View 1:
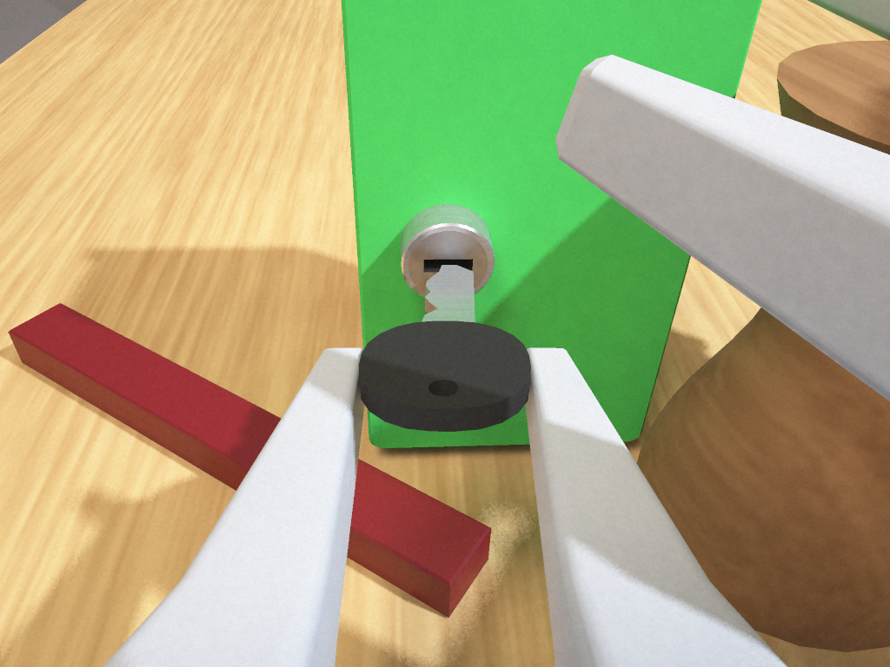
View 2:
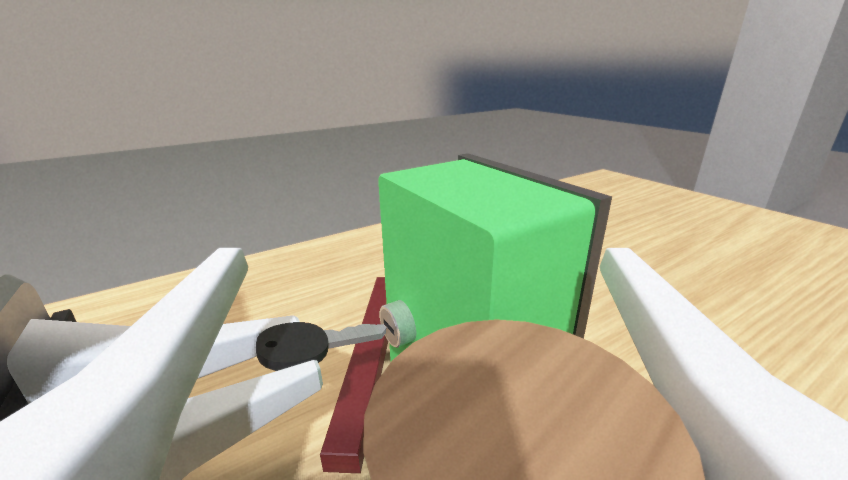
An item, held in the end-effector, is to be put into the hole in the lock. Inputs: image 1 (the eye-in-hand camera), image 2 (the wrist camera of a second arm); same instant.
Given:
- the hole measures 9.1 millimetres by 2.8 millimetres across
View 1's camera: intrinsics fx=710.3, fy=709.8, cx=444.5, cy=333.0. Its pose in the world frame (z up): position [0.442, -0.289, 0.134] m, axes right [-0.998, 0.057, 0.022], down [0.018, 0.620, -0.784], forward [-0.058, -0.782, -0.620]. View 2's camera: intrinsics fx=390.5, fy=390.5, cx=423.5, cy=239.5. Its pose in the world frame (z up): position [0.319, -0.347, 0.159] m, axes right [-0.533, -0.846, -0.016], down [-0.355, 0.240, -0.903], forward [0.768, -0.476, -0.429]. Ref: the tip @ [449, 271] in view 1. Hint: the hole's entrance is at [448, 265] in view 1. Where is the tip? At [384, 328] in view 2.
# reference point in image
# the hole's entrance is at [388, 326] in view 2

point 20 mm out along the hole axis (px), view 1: [455, 332]
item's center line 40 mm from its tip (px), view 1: [444, 390]
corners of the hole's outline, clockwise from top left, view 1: [423, 259], [472, 258], [472, 271], [423, 272]
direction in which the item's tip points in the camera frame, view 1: [0.02, -0.48, 0.88]
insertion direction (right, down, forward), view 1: [-0.06, -0.62, 0.78]
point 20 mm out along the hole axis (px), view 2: [341, 345]
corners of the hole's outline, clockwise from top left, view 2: [383, 318], [394, 330], [394, 335], [383, 323]
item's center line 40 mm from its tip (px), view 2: [277, 347]
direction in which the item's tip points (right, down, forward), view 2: [0.88, -0.05, 0.48]
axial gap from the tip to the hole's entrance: 1.8 mm
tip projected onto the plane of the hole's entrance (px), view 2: [388, 327]
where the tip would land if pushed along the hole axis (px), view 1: [448, 265]
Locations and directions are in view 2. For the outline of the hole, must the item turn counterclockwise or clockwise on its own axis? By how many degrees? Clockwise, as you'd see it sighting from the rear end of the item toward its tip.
clockwise, 1 degree
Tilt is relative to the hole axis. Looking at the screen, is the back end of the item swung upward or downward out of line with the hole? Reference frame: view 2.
upward
